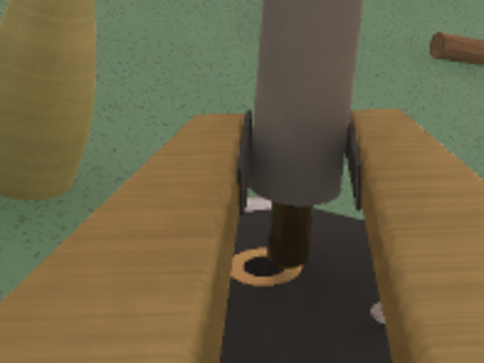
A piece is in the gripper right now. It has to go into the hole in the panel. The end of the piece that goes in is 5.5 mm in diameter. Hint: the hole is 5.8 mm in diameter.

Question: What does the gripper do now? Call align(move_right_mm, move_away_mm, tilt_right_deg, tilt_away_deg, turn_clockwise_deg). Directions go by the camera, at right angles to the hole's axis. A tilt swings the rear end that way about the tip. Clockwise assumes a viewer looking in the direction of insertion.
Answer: align(-3.0, 1.4, -5, 0, 0)
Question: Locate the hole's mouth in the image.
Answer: [264, 266]
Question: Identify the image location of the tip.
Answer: [286, 261]
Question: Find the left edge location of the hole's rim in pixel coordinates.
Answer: [242, 266]
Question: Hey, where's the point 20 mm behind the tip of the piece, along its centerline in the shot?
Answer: [301, 120]
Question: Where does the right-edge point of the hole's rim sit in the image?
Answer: [286, 266]
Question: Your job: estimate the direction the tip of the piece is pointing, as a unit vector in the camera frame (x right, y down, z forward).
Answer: [-0.10, 0.95, 0.31]
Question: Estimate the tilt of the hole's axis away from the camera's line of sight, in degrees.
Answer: 61
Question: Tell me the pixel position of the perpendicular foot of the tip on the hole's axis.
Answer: [264, 257]
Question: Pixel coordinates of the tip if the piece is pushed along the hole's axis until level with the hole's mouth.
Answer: [286, 271]
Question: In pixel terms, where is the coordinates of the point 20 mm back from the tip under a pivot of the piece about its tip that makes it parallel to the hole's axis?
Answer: [288, 119]
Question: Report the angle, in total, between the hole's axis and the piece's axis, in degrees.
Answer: 5
